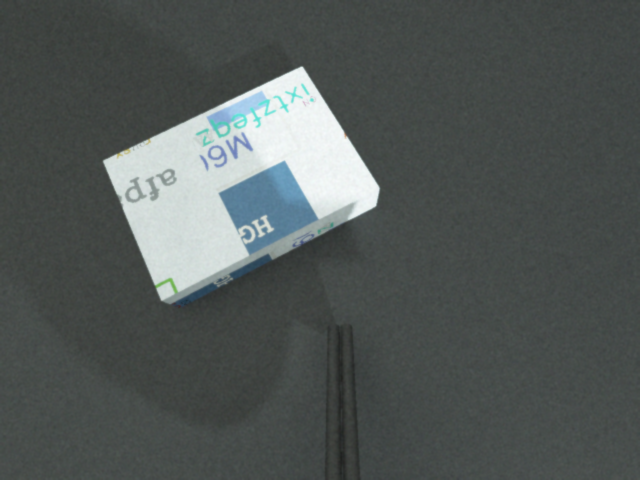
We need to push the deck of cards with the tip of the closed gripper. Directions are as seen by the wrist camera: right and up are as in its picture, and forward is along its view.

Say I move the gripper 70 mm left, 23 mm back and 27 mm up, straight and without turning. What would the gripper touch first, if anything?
Nothing
